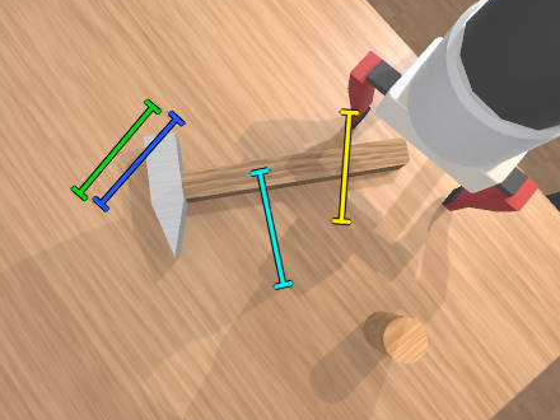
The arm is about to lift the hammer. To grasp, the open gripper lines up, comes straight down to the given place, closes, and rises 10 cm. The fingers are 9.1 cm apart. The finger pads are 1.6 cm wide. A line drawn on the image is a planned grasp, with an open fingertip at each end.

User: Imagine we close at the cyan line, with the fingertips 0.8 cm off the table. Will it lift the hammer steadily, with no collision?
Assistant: No.
